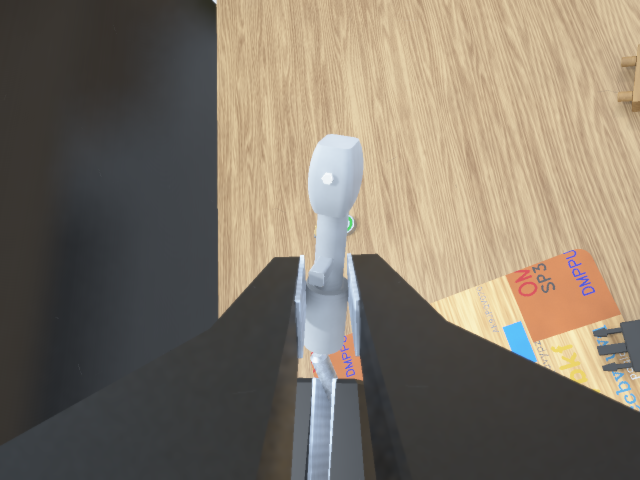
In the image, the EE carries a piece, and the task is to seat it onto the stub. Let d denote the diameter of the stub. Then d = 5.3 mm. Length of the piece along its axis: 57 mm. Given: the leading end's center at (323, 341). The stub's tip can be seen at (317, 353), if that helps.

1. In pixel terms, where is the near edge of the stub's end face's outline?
(319, 356)
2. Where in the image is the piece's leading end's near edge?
(328, 355)
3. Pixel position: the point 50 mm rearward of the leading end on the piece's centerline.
(336, 170)
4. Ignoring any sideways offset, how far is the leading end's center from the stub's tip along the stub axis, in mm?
7.3 mm
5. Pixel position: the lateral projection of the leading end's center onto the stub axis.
(309, 335)
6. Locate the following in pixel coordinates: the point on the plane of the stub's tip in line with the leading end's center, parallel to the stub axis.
(331, 360)
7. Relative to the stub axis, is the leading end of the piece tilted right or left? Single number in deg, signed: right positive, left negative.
-21
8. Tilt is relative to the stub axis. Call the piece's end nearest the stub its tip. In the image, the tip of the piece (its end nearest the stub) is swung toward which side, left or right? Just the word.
left
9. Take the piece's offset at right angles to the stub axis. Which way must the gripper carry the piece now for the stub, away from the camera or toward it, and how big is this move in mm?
Away from the camera, 5.1 mm.
